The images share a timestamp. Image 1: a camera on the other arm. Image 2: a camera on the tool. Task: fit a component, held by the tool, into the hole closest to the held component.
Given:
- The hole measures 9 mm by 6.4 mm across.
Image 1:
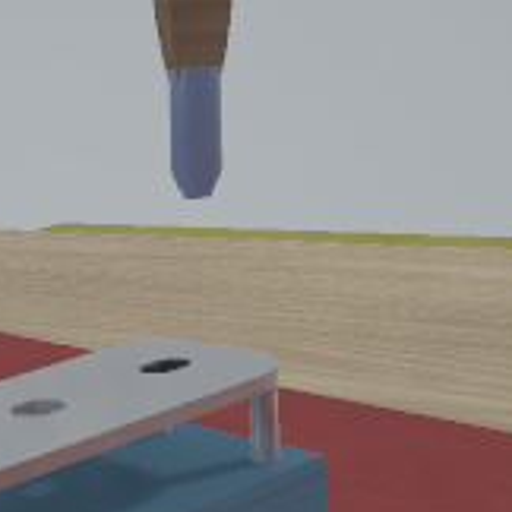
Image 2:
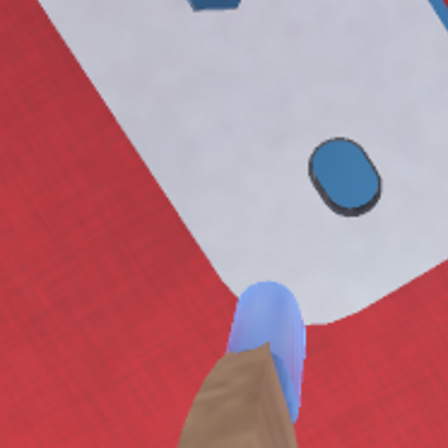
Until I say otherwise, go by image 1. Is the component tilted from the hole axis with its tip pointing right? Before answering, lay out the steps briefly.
Tip at [197, 197]
20 mm back along its center line: [194, 67]
If it were straight, that would be at [188, 68]
The difference has a component of 6.3 px right
At about 6.46 px/mm, that's 6.3 / 6.46 = 1.0 mm
Its rear end leans asin(1.0 / 20) = 3° that way, so its tip points left
So: no
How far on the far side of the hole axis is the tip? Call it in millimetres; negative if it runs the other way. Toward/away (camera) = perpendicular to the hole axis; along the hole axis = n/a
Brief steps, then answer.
Image 1: tip at [197, 197], hole at [164, 365]
Image 2: tip at [274, 306], hole at [345, 177]
Let g be the gap along the axis, d the offset away from image 1's camera, and s the offset to the right in image 1
s ≈ 7.5 mm
In image 1 it looks 26.5 mm out along the axis: 0.97 g + 0.26 d = 26.5
In image 2 it looks -5.9 mm across the axis (right is positive): 0.99 d - 0.14 s = -5.9
Solving: g = 28.6 mm, d = -4.9 mm
So: -4.9
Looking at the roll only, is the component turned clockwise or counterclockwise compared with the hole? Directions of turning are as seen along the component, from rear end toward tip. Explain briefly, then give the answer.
Across its tip, its midline runs from [185, 198] to [209, 196]
Matched to the hole, that would run from [187, 199] to [207, 195]
So it's rolled about 16° clockwise
So: clockwise
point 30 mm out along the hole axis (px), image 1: [150, 190]
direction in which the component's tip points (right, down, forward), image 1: [0.06, 0.95, 0.30]
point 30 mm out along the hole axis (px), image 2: [340, 247]
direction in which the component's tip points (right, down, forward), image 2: [0.19, -0.20, 0.96]
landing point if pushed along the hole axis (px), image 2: [290, 230]
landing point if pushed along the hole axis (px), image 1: [209, 369]
